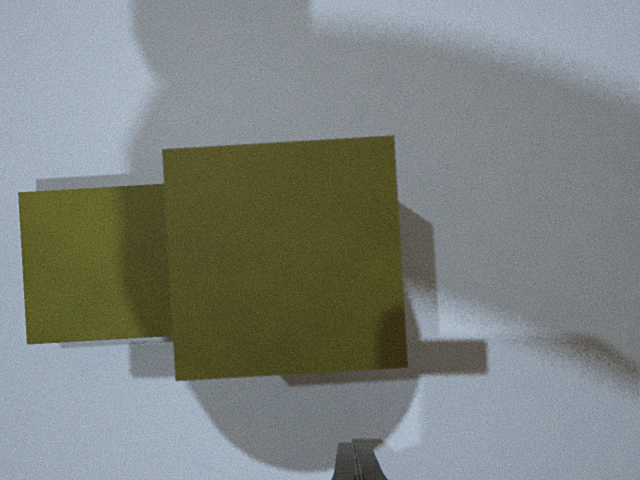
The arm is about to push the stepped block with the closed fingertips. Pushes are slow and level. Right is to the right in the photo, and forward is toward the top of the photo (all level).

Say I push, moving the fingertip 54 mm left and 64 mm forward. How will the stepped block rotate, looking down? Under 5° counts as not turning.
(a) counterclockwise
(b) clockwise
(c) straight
b
